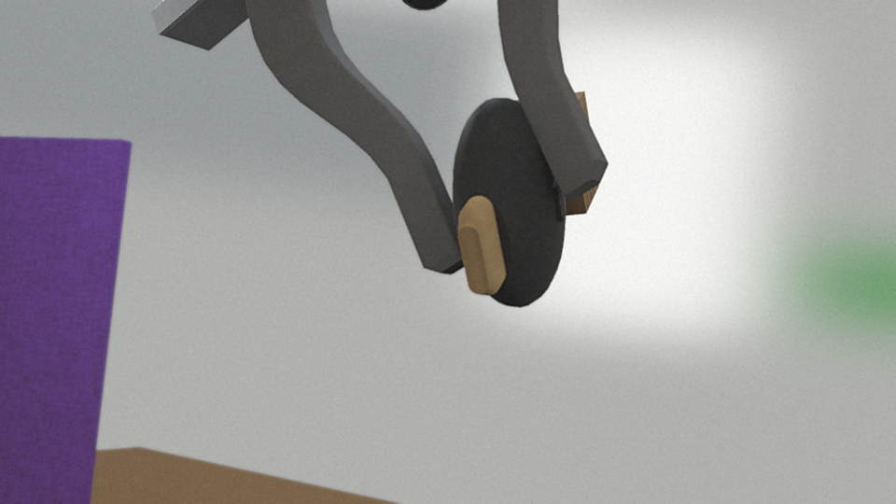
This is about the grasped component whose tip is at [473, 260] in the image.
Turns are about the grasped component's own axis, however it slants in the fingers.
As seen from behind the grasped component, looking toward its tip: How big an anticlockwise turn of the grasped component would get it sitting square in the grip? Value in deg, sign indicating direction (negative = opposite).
-26
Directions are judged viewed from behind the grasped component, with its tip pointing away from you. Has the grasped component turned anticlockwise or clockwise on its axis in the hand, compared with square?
Anticlockwise
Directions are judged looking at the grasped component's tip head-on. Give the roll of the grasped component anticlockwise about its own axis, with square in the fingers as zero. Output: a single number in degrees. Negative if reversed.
-26
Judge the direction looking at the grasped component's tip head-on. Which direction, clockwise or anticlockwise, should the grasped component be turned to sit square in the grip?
Anticlockwise
